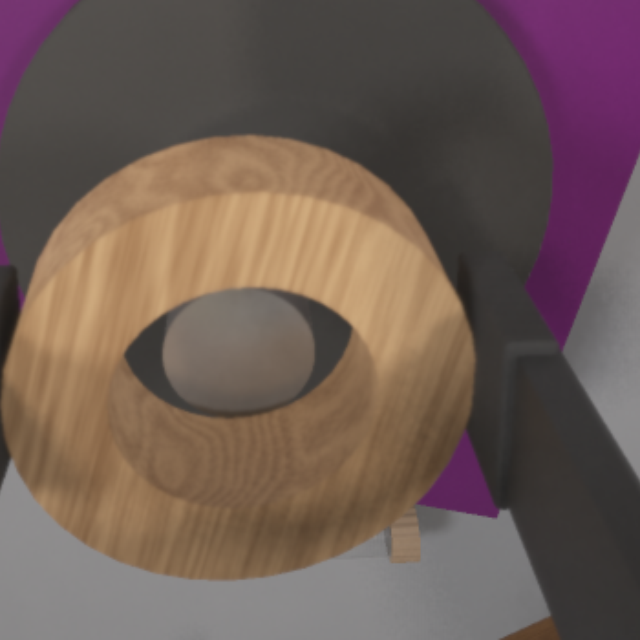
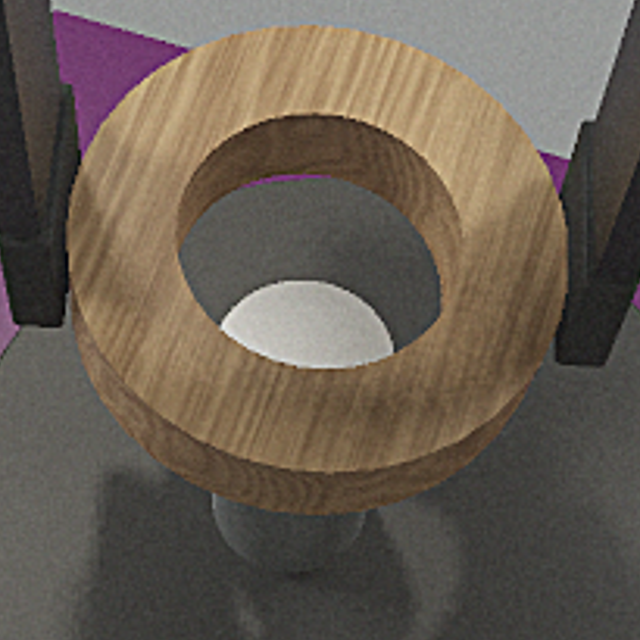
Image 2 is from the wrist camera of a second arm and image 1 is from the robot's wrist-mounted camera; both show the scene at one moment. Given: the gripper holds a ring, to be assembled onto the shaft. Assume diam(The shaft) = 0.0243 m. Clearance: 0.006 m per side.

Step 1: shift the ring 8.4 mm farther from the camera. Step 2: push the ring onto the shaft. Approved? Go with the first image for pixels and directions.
No. Tilt the ring's back end 3° left and 3° closer to the camera, pivoting on its leading end. Then make that move, and slide it straight on.

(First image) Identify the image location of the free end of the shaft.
x=239, y=354

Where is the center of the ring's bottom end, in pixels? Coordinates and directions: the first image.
x=237, y=322

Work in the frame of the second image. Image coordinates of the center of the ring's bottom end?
x=307, y=292

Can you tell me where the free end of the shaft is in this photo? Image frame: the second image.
x=303, y=359

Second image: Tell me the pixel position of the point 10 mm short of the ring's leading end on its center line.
x=315, y=256

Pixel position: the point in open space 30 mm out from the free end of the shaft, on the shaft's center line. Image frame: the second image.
x=315, y=240

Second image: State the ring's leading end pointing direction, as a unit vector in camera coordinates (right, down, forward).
[-0.07, 0.37, 0.93]

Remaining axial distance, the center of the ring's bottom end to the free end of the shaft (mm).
3.2 mm

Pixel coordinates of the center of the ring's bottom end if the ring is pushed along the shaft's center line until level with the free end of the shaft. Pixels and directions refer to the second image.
x=306, y=304

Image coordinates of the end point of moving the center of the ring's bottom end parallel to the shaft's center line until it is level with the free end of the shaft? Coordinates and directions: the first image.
x=237, y=308

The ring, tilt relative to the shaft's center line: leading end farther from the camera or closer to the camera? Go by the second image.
Farther

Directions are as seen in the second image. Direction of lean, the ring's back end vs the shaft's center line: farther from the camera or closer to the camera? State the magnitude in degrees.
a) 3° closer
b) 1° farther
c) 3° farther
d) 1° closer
a
